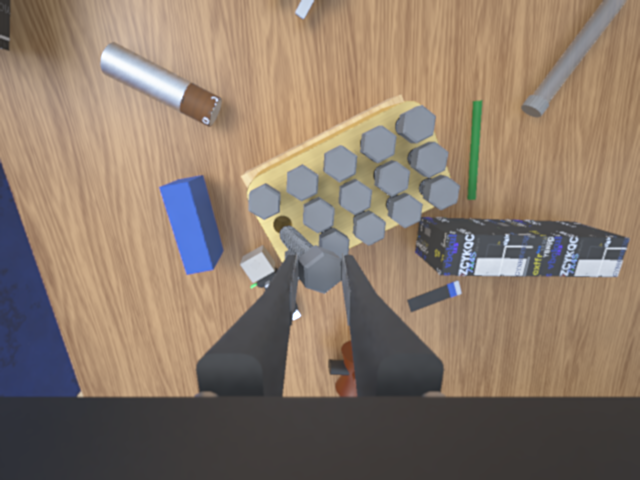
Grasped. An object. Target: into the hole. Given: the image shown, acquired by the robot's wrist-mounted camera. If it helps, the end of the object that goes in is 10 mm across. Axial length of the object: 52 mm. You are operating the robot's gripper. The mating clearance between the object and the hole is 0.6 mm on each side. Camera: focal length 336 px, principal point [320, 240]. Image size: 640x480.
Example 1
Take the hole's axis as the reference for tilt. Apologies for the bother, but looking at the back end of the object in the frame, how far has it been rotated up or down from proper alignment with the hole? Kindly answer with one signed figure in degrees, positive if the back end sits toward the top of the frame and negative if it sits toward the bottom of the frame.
-2°
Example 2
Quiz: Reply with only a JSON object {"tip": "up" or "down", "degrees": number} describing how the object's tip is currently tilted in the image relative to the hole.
{"tip": "up", "degrees": 2}
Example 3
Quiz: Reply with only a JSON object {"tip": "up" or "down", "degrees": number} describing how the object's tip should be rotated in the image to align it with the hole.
{"tip": "down", "degrees": 2}
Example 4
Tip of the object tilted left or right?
Left
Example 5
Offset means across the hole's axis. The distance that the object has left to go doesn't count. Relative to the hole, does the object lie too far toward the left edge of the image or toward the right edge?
It lies too far toward the right edge.
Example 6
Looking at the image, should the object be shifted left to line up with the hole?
Yes
